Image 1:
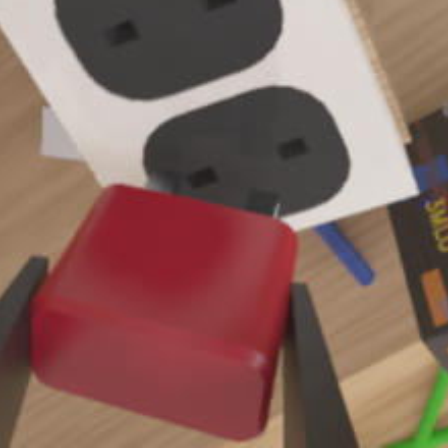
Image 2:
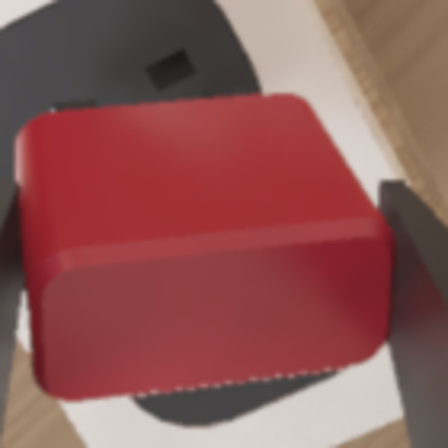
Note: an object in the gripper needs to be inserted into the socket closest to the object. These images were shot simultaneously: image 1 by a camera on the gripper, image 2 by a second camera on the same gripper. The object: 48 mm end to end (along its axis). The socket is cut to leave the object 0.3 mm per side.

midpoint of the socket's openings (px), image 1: [246, 164]
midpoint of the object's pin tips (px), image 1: [215, 186]
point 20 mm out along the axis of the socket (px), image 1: [246, 231]
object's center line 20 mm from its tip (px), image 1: [191, 249]
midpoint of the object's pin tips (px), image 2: [148, 105]
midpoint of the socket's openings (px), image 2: [107, 101]
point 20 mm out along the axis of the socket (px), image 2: [95, 161]
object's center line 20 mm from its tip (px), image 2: [172, 177]
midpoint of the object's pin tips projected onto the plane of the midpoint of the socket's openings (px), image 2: [150, 89]
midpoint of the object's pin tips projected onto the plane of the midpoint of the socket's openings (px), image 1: [216, 168]

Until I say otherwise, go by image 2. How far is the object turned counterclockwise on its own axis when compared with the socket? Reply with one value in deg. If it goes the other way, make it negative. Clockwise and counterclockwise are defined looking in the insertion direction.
-28

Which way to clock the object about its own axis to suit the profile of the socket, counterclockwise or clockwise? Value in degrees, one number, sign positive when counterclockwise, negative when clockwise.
+28

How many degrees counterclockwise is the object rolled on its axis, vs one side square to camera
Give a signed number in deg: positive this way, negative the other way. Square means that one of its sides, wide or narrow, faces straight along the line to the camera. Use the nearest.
-16

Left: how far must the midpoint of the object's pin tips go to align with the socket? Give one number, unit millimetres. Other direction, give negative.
+6.2

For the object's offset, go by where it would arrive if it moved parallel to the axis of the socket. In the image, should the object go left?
Yes

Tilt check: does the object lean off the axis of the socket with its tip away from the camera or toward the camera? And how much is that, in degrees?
2° toward

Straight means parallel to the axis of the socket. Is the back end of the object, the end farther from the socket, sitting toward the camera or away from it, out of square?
Away from it

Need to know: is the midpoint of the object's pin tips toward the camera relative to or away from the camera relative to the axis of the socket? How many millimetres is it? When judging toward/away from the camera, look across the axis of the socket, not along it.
3.0 mm toward
